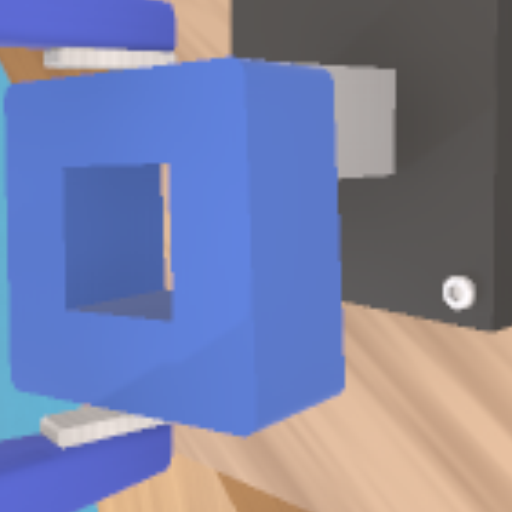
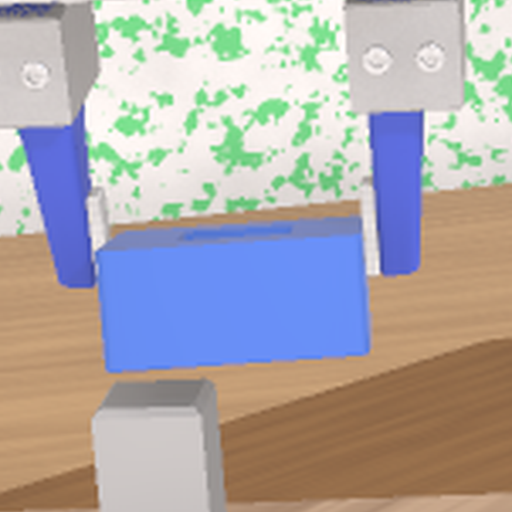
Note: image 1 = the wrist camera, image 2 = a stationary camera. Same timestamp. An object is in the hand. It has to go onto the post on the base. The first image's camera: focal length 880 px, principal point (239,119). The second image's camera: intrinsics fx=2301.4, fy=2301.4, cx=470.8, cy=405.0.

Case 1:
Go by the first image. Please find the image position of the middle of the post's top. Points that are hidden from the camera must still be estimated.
(212,121)
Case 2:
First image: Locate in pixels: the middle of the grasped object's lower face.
(212,227)
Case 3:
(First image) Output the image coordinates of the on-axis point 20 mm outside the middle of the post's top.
(99,122)
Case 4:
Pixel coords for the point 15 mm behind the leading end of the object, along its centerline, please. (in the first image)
(135,237)
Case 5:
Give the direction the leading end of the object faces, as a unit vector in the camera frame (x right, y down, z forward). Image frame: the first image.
[0.61, 0.02, 0.80]
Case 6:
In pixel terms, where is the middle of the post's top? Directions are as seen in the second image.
(153,393)
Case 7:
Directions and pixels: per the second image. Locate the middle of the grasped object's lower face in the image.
(245,347)
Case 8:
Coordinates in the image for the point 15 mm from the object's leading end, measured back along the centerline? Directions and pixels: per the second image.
(237,255)
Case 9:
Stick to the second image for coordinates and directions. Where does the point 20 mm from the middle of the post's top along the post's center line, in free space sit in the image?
(142,273)
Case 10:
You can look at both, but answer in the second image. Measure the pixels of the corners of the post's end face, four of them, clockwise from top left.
(115,382), (206,378), (193,405), (99,409)
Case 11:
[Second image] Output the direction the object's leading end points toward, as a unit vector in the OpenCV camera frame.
[0.06, 0.99, 0.16]
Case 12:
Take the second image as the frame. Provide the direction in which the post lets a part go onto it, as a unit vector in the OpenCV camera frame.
[0.05, 0.95, 0.30]
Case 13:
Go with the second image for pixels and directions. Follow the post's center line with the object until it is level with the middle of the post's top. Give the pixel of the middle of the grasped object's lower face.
(247,379)
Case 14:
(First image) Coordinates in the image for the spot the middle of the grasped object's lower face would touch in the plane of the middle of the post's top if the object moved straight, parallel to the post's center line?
(240,224)
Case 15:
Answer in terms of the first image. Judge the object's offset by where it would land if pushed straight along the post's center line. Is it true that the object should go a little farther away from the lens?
Yes
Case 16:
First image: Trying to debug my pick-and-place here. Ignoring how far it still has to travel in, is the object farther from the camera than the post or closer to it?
Closer
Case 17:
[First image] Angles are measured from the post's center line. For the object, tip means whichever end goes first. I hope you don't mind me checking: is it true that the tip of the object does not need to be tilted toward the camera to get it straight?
No
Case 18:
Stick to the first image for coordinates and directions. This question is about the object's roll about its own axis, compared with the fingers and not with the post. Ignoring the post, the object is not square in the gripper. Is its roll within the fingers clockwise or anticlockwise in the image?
Anticlockwise
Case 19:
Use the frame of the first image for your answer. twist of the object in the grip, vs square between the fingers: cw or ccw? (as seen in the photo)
ccw
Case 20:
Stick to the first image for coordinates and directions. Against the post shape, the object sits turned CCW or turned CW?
CCW
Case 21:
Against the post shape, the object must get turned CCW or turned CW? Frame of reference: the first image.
CW
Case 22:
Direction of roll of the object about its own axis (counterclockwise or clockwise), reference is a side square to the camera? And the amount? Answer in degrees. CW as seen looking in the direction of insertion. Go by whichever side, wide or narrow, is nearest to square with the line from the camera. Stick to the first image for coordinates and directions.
clockwise, 7°
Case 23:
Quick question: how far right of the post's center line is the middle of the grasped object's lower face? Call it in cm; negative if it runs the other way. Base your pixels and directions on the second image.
1.52
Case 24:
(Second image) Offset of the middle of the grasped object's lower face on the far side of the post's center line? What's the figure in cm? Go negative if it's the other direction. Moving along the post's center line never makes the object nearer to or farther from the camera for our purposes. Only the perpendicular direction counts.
0.37
